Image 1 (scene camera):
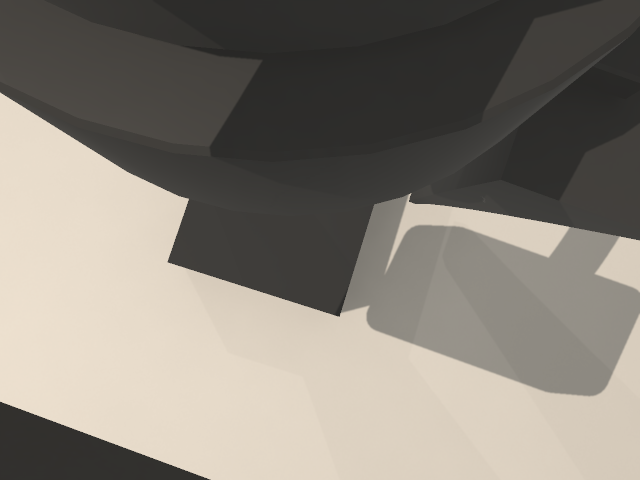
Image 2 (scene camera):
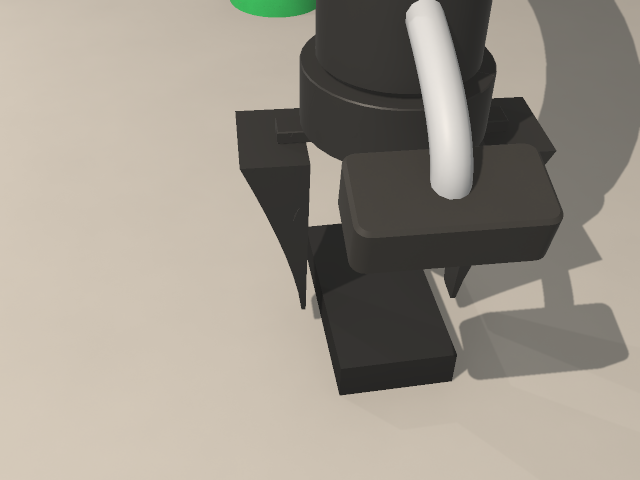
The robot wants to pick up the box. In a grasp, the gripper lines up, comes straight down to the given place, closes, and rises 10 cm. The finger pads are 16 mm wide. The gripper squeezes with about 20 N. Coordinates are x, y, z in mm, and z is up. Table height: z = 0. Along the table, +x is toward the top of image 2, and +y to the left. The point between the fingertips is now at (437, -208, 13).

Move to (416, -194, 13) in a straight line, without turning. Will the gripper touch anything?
Yes
